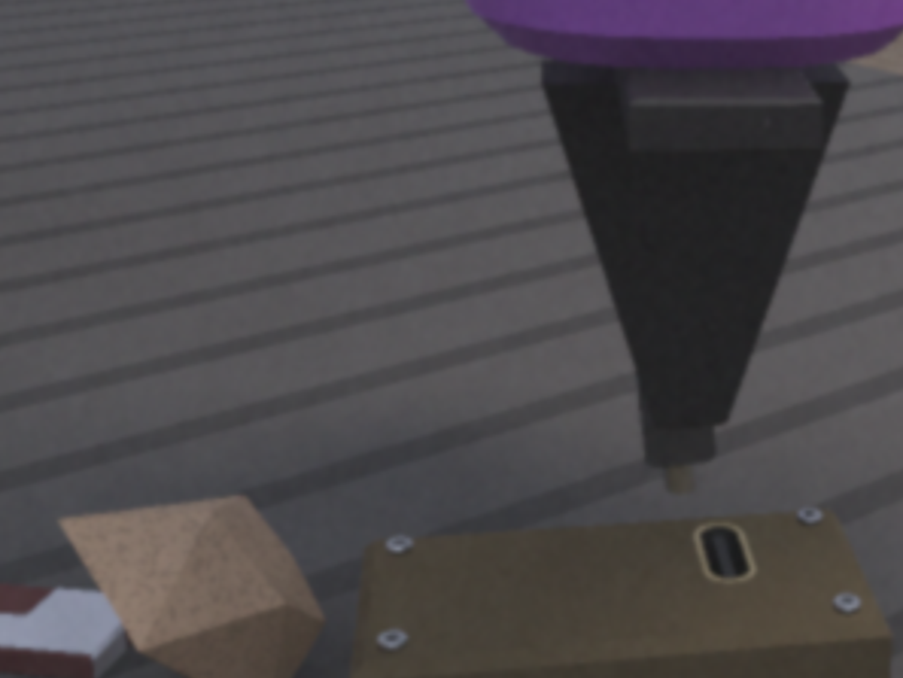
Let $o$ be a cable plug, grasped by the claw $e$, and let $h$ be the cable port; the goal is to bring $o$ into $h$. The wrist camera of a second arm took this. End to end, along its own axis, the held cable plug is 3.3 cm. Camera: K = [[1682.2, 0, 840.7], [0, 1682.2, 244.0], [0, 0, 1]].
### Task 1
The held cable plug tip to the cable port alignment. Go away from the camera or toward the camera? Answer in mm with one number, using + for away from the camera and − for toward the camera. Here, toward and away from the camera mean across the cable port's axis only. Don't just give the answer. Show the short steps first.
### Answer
Tip at (680, 468), cable port at (724, 552)
Gap along the axis ≈ 8.4 mm
Pushed straight in, it lands at (680, 517)
Its miss has a component of 35.4 px away from the camera
Scale that way ≈ 2.98 px/mm
Offset = 35.4 / 2.98 = 11.9 mm
Answer: -11.9

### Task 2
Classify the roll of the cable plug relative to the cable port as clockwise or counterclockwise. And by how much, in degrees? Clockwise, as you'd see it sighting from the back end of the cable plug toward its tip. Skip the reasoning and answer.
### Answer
clockwise, 3°

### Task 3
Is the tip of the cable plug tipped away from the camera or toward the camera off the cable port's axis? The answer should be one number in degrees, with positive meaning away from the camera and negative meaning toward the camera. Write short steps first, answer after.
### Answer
If it were straight, the cable plug would be seen about 65° from end-on
It's seen about 61° from end-on
Its back end leans 65 - 61 = 4° toward the camera, so its tip points away from the camera
Answer: 4

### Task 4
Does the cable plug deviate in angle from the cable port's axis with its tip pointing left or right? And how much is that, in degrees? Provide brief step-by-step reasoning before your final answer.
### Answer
Tip at (680, 468)
10 mm back along its center line: (674, 412)
If it were straight, that would be at (680, 410)
The difference has a component of 5.3 px left
At about 6.44 px/mm, that's 5.3 / 6.44 = 0.8 mm
Its back end leans asin(0.8 / 10) = 5° that way, so its tip points right
Answer: right, 5°

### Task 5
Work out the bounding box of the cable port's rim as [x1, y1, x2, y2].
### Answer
[699, 526, 750, 579]

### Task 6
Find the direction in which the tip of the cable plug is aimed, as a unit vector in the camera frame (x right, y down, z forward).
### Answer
[0.05, 0.92, 0.38]

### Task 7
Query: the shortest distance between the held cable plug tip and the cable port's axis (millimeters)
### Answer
13.7 mm
